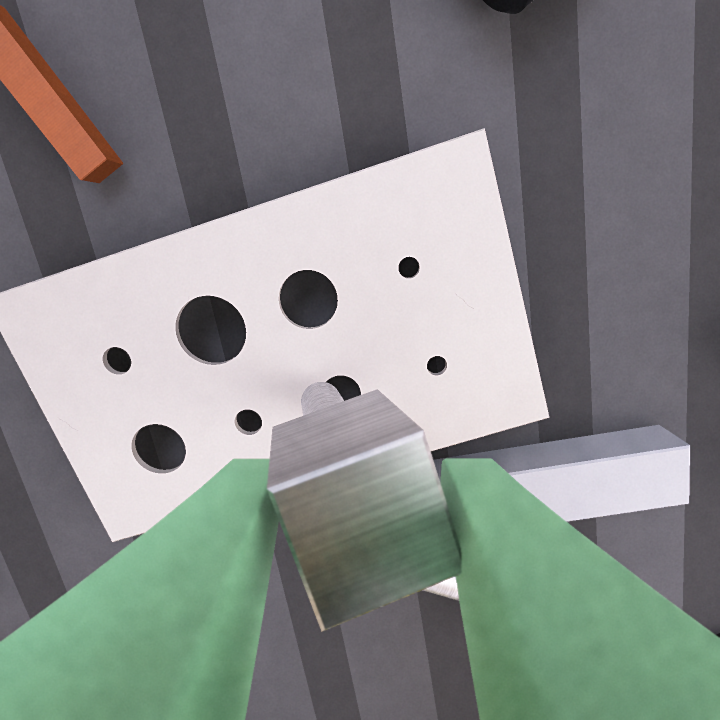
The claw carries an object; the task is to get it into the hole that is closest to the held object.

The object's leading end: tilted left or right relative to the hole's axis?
left
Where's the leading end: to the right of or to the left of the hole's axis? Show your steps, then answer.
Leading end at (321, 401), hole at (341, 394)
Gap along the axis ≈ 6.3 mm
Pushed straight in, it lands at (322, 393)
Its miss has a component of 18.0 px left
Scale that way ≈ 3.71 px/mm
Offset = 18.0 / 3.71 = 4.9 mm
Answer: left
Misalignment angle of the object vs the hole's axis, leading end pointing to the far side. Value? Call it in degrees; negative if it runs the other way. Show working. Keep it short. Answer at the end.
Leading end at (321, 401)
50 mm back along its center line: (345, 464)
If it were straight, that would be at (294, 511)
The difference has a component of 50.7 px to the near side
At about 5.73 px/mm, that's 50.7 / 5.73 = 8.8 mm
Its back end leans asin(8.8 / 50) = 10° that way, so its leading end points to the far side
Answer: 10
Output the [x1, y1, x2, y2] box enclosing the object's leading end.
[301, 381, 340, 420]
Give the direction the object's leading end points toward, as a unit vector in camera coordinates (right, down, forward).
[-0.16, -0.12, 0.98]
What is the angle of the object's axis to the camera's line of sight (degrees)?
12°
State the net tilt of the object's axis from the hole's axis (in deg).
13°
